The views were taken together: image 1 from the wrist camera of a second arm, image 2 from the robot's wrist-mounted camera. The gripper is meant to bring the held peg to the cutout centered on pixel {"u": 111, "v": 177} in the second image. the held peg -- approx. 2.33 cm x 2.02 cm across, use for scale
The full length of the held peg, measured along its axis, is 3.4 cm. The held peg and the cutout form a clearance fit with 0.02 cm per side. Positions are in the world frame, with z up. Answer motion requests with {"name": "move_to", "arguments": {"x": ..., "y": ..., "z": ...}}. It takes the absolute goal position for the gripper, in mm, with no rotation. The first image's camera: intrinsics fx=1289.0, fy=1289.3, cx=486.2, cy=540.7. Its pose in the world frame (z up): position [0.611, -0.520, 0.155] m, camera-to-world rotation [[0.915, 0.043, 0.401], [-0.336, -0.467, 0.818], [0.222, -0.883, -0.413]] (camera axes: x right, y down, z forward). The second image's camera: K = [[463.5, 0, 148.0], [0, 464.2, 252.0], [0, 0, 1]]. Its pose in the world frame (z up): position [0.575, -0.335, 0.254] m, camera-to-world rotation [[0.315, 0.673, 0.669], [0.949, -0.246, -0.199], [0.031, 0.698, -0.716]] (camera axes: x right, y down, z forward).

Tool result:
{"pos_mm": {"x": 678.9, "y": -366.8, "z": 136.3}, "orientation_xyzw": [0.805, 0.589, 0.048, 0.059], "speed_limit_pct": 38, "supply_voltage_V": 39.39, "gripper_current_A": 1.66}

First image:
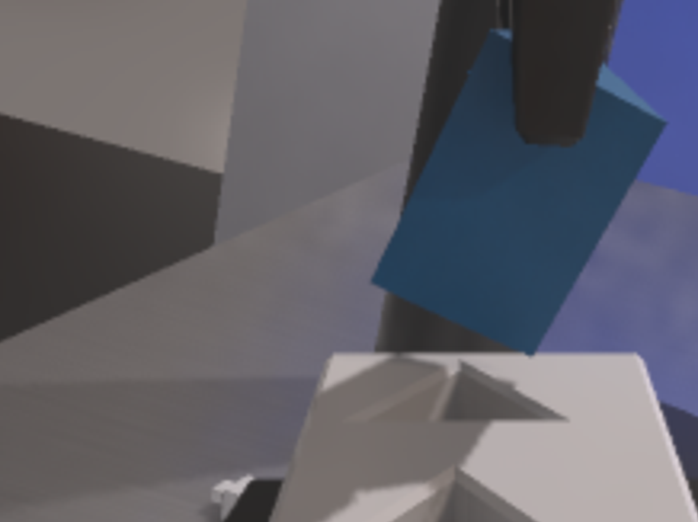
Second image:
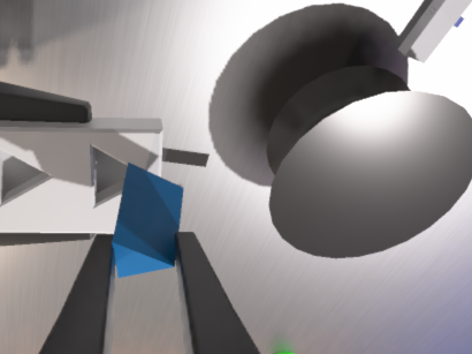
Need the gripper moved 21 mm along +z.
{"name": "move_to", "arguments": {"x": 678.9, "y": -366.8, "z": 157.3}}

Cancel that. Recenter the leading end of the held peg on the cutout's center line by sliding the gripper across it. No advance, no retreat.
{"name": "move_to", "arguments": {"x": 674.8, "y": -380.3, "z": 136.3}}

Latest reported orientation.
[0.805, 0.589, 0.048, 0.059]
